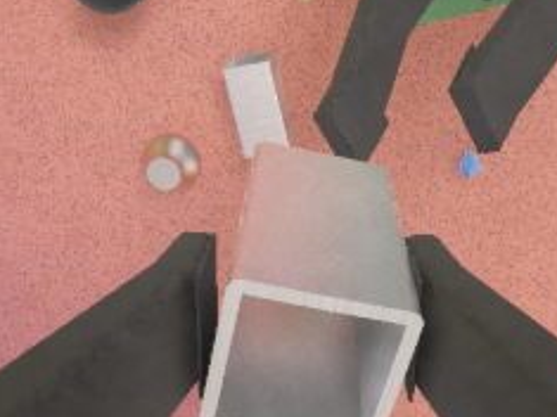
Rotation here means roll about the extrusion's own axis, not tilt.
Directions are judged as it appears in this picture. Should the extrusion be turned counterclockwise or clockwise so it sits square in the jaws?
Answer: Counterclockwise

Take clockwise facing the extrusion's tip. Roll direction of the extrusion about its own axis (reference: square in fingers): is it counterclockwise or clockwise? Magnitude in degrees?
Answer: 12° counterclockwise
